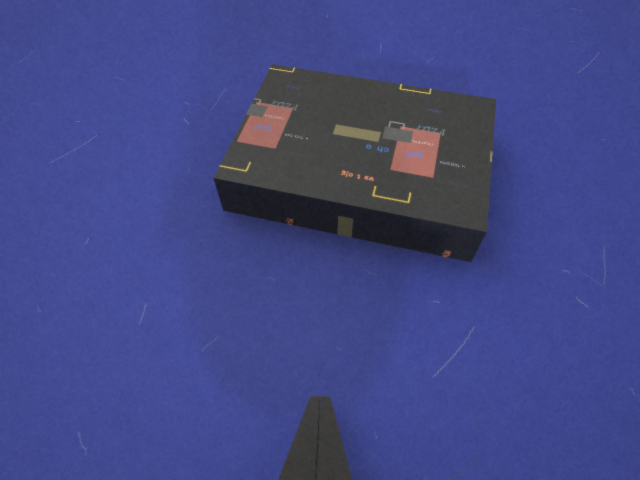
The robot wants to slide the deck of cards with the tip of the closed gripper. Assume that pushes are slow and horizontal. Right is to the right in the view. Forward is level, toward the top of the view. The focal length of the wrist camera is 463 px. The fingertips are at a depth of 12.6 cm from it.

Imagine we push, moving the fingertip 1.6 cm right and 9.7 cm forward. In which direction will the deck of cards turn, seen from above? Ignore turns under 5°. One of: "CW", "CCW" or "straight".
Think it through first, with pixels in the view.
The push goes from (320, 401) to (361, 145).
In the view, it goes mostly up.
The center of mass is at (362, 153). Projected to the push's height, it's at (361, 159).
The push's line passes through the center of mass.
Pushing up, through the center of mass, slides it with almost no turn.
Answer: straight

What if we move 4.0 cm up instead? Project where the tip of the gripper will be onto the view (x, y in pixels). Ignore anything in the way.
(318, 347)
